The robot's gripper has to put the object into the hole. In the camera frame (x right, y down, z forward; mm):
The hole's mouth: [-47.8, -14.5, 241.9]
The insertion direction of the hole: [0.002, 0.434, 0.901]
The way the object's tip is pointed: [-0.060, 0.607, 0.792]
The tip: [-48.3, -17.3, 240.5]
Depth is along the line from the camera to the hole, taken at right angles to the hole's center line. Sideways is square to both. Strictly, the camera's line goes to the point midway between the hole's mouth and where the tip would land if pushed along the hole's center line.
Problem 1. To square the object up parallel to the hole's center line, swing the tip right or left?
right

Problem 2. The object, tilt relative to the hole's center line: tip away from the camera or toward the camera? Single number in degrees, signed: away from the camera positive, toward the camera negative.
-10

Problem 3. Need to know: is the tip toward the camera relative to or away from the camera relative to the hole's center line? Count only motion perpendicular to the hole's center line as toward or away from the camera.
away
